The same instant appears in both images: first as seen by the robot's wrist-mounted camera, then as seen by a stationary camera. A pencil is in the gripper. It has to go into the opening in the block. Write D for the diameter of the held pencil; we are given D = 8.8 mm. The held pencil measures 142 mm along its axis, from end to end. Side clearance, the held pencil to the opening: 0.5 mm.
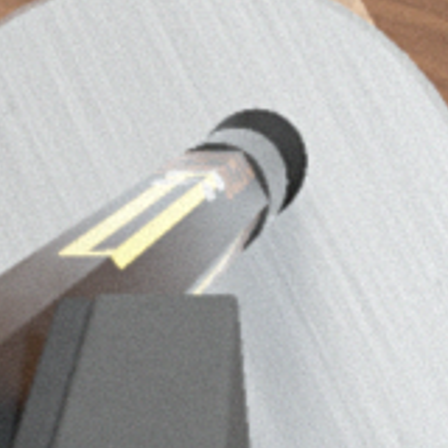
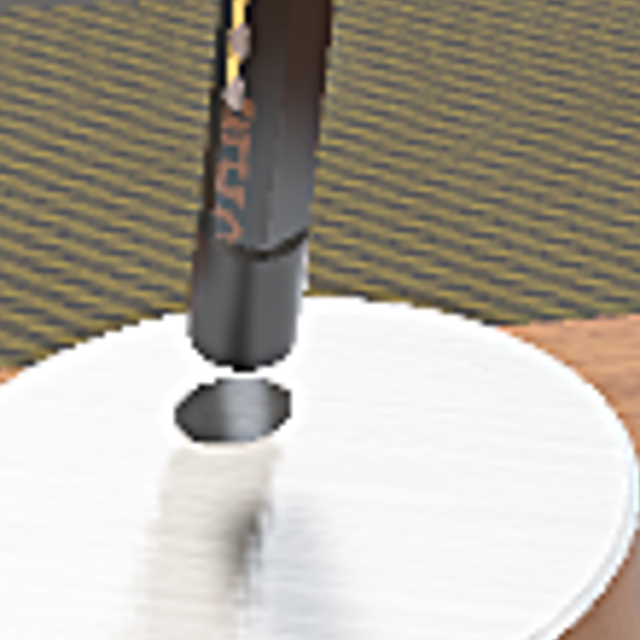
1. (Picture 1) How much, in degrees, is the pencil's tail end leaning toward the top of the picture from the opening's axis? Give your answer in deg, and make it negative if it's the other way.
-16
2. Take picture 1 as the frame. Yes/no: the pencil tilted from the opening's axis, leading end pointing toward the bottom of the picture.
no
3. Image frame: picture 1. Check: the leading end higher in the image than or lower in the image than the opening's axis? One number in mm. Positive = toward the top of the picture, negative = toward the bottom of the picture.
-2.8
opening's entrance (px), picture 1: (252, 164)
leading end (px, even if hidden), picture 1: (235, 182)
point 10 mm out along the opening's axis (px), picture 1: (240, 143)
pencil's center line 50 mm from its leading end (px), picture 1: (128, 277)
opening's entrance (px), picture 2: (233, 410)
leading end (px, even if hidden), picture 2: (241, 339)
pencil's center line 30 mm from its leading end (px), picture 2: (270, 59)
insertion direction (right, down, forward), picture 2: [0.17, 0.74, 0.65]
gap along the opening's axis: 8.2 mm
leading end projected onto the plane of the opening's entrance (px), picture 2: (251, 426)
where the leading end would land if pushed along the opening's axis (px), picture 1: (245, 198)
